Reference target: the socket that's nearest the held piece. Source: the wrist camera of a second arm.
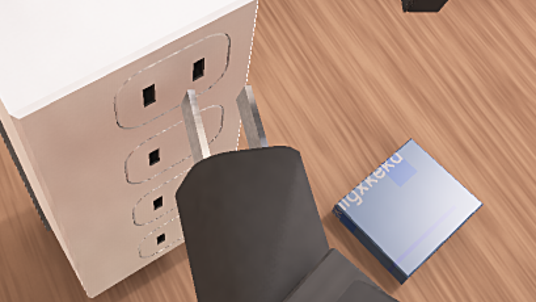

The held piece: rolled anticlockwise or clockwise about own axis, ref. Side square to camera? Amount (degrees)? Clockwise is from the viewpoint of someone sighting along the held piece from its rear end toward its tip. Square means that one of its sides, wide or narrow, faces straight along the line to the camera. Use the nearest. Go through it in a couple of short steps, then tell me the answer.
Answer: Across its tip, its midline runs from (183, 96) to (246, 90)
Square to the camera, that would run from (182, 101) to (247, 84)
So it's rolled about 22° clockwise
Final answer: Clockwise, 22 degrees

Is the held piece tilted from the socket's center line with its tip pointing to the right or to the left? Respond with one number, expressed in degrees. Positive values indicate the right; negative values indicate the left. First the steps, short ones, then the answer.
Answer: Tip at (215, 93)
30 mm back along its center line: (251, 230)
If it were straight, that would be at (299, 208)
The difference has a component of 52.6 px to the left
At about 5.19 px/mm, that's 52.6 / 5.19 = 10.1 mm
Its rear end leans asin(10.1 / 30) = 20° that way, so its tip points to the right
Final answer: 20

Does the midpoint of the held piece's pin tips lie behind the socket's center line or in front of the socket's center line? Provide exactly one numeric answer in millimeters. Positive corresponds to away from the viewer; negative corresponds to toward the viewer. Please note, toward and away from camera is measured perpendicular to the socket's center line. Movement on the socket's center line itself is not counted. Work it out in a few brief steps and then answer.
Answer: Tip at (215, 93), socket at (174, 82)
Gap along the axis ≈ 8.7 mm
Pushed straight in, it lands at (193, 63)
Its miss has a component of 4.1 px toward the viewer
Scale that way ≈ 2.03 px/mm
Offset = 4.1 / 2.03 = 2.0 mm
Final answer: -2.0

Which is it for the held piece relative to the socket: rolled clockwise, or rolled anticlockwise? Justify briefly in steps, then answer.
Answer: Across its tip, its midline runs from (183, 96) to (246, 90)
Matched to the socket, that would run from (182, 99) to (247, 87)
So it's rolled about 12° clockwise
Final answer: Clockwise

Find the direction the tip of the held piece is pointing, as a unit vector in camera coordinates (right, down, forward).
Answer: [-0.22, -0.85, 0.47]

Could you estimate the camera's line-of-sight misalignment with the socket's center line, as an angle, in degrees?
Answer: 64 degrees

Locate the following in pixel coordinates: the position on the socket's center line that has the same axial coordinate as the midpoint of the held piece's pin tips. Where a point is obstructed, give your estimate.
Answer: (195, 112)
